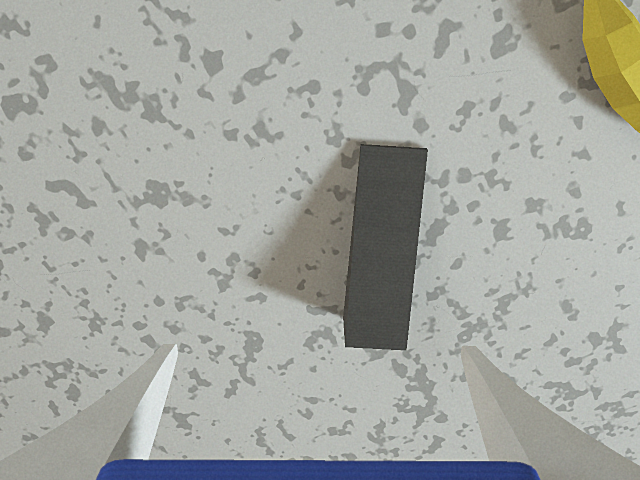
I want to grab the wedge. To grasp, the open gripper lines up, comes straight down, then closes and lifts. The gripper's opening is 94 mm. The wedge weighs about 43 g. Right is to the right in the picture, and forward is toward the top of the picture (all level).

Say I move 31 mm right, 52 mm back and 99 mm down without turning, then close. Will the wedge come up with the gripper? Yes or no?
Yes

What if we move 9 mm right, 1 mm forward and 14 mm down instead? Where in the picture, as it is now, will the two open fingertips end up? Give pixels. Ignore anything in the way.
(212, 321) and (476, 323)

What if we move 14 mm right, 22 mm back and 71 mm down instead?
(250, 291) and (448, 292)
